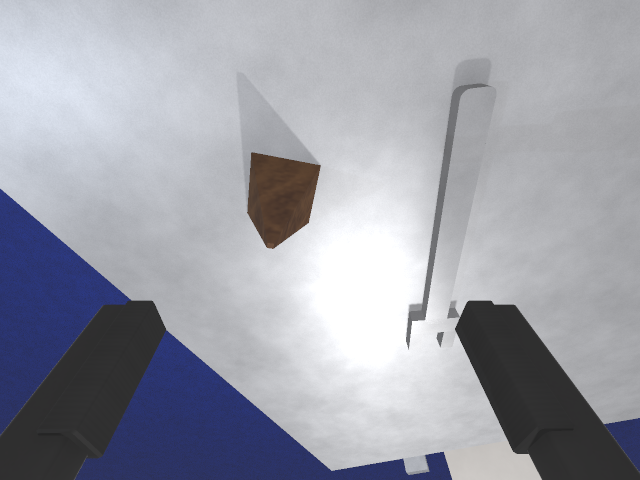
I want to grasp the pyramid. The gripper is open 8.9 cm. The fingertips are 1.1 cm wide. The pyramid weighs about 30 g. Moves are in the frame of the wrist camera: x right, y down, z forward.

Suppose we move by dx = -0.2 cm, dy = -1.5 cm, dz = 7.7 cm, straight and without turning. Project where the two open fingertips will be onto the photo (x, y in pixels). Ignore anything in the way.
(233, 253) and (391, 254)

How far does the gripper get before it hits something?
All the way
